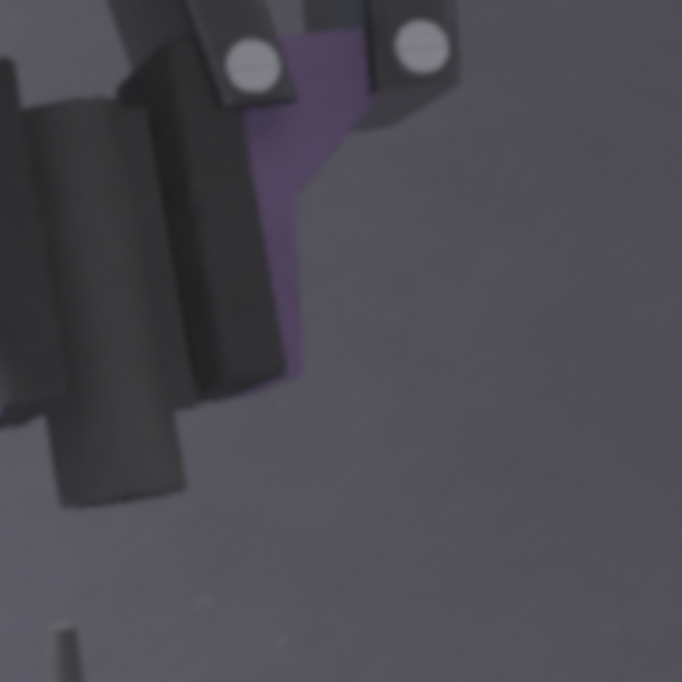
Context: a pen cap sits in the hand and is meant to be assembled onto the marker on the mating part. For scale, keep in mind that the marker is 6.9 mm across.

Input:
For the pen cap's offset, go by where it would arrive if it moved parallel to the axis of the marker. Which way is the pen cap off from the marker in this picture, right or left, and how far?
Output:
Right, 6 mm
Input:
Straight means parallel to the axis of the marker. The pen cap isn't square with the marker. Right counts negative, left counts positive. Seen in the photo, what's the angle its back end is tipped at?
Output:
5°
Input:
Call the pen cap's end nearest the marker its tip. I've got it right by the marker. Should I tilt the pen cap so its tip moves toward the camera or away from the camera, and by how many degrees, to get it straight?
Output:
Tip away from the camera, 13°
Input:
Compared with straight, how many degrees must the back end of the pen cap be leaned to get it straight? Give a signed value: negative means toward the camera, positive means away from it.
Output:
-13°
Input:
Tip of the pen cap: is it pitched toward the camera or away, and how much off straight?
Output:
Toward, 13°
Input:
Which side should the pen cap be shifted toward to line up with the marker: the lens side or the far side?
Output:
the lens side
